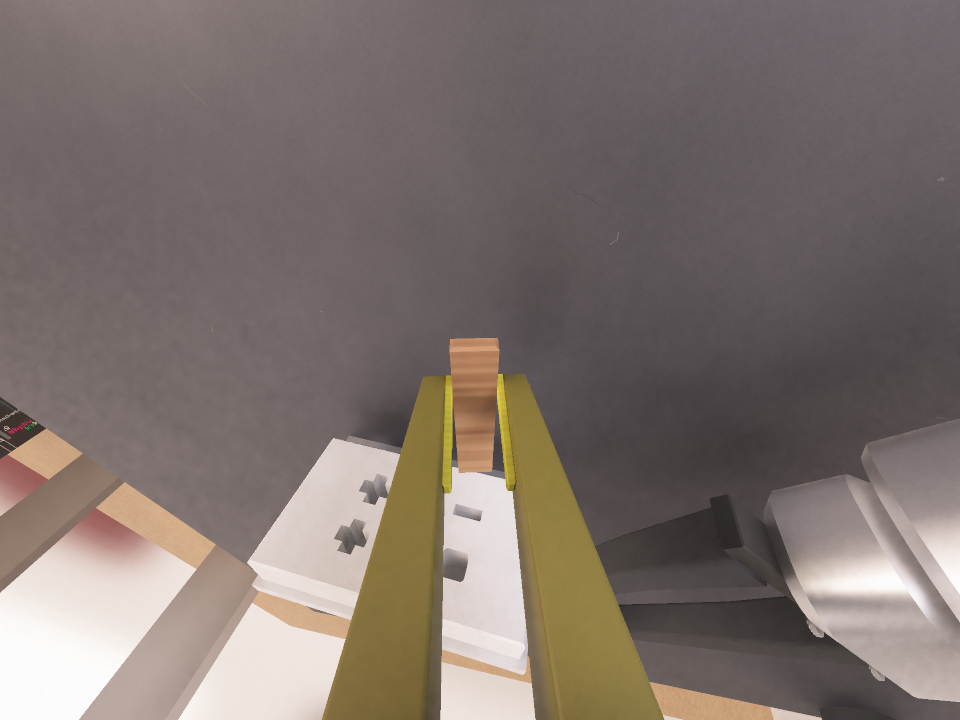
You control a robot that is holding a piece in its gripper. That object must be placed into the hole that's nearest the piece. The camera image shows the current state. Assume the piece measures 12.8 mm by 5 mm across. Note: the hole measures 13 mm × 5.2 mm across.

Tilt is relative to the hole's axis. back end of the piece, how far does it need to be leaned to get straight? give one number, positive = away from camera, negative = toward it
+5°
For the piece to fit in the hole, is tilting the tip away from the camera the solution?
No
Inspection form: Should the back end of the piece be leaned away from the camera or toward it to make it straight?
The back end should be leaned 5° away from the camera.
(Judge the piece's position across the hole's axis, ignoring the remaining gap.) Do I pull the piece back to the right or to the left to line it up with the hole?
left
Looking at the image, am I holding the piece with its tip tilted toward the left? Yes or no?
No
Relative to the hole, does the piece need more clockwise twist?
Yes.
